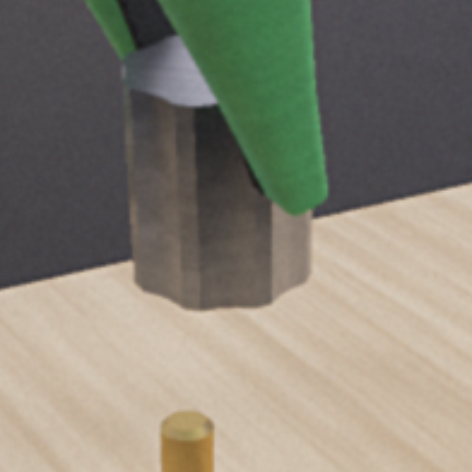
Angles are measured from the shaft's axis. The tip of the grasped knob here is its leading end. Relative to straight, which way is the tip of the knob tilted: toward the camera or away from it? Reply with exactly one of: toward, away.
away

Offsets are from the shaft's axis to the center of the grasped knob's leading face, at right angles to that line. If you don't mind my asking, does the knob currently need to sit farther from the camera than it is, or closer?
closer

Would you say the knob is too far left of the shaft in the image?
No

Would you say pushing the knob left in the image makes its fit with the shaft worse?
No
